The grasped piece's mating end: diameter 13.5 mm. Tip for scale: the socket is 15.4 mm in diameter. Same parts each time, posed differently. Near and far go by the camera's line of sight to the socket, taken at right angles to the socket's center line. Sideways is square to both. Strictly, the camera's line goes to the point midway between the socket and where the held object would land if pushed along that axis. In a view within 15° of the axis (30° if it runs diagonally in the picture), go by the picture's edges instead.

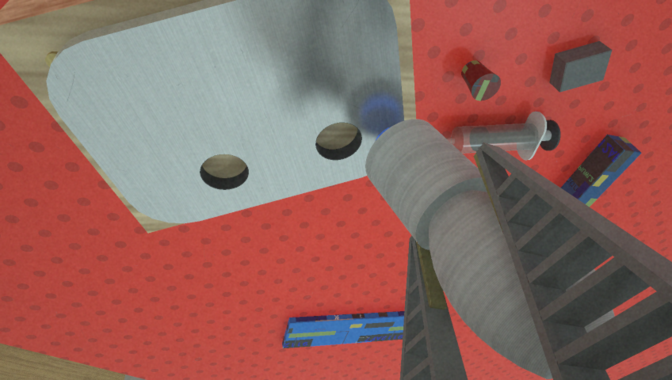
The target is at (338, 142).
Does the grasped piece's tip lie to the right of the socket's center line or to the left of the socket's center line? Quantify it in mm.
16 mm right

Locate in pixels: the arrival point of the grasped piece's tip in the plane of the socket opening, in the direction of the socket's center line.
(386, 131)

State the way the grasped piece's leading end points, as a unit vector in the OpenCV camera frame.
[-0.40, -0.61, 0.68]

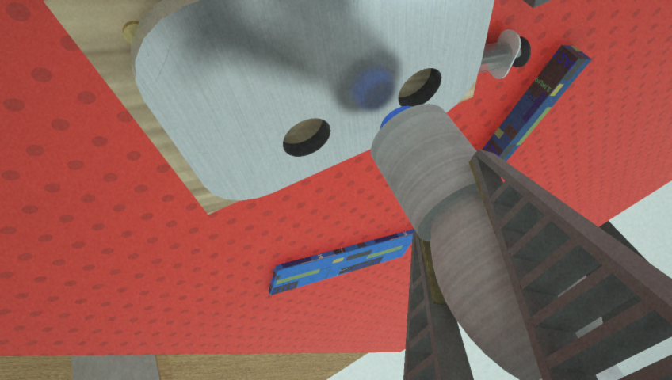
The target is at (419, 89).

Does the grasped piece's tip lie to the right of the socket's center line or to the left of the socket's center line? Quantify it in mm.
11 mm left

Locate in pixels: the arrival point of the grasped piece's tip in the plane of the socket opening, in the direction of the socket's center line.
(388, 109)

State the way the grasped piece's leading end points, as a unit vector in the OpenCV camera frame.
[-0.37, -0.75, 0.55]

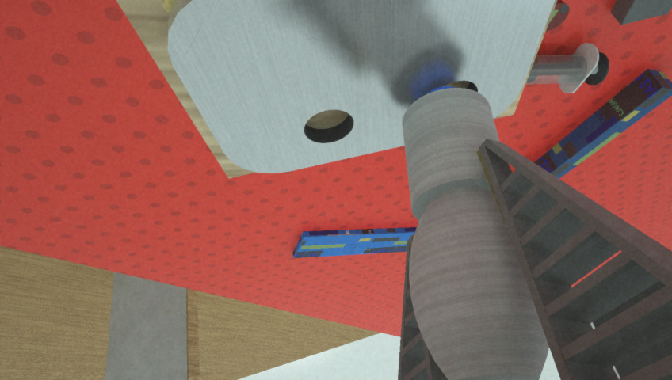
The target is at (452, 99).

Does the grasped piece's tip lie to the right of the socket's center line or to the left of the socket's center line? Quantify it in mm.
3 mm left

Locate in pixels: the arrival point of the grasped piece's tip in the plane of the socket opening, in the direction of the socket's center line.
(440, 97)

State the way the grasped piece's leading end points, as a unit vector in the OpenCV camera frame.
[0.00, -0.85, 0.53]

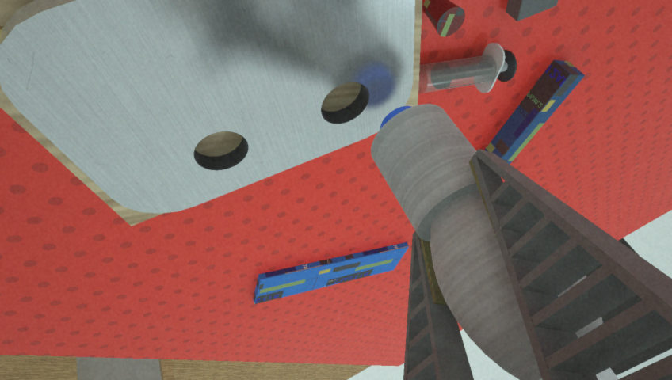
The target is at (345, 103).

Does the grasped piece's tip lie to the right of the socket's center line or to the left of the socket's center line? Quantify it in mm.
11 mm right

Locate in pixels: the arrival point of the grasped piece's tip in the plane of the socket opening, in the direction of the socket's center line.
(388, 107)

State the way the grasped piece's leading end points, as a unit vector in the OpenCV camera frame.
[-0.37, -0.75, 0.55]

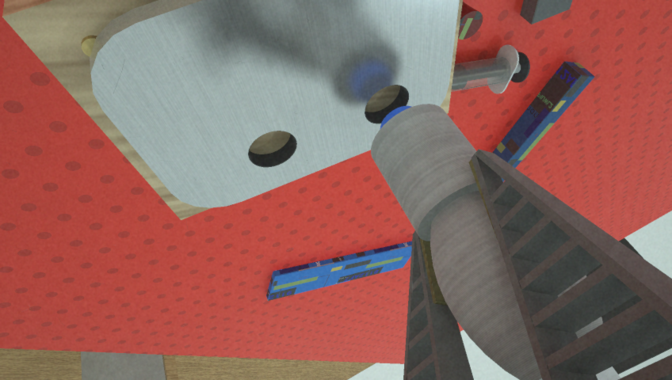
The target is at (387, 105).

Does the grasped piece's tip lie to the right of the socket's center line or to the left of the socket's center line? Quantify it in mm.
0 mm

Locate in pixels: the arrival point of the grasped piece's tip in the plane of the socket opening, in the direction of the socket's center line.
(387, 105)

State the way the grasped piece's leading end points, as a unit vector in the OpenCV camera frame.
[-0.37, -0.75, 0.55]

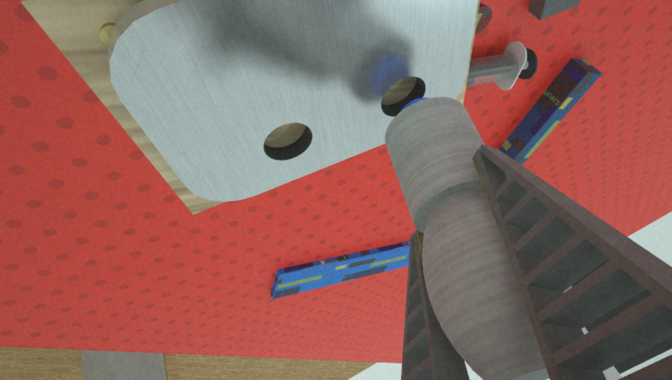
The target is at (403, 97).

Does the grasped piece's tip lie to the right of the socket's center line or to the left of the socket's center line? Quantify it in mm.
1 mm right

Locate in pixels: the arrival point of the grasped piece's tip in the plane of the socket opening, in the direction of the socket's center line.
(407, 97)

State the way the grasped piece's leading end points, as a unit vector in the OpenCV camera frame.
[-0.19, -0.79, 0.58]

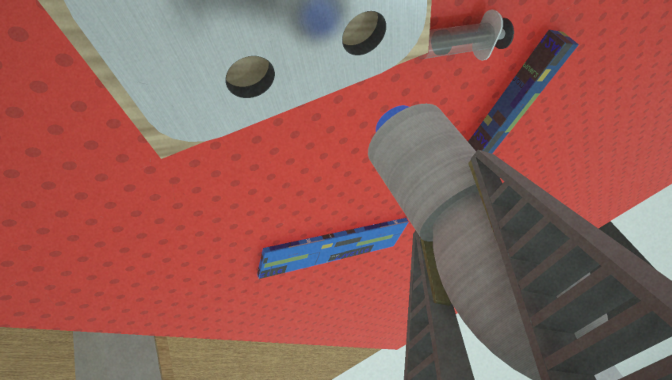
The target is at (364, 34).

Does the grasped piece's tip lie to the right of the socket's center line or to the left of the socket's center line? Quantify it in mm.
9 mm left

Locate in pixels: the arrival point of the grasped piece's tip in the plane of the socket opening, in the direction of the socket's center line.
(355, 67)

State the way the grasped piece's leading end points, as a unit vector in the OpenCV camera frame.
[-0.42, -0.74, 0.52]

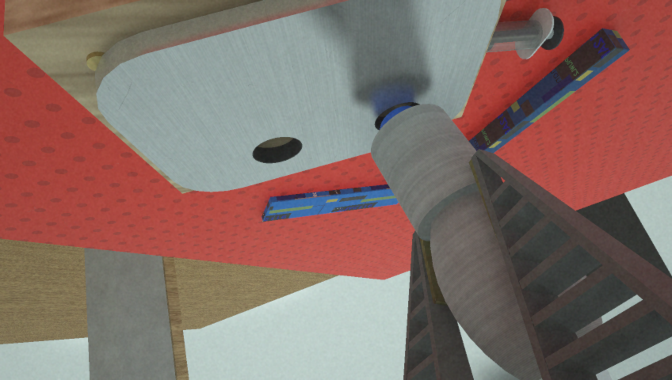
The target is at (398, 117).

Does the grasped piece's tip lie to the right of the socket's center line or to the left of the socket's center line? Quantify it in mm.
0 mm

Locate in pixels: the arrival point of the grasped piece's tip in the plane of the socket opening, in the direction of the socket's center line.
(396, 117)

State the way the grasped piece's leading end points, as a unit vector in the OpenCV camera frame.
[-0.37, -0.75, 0.55]
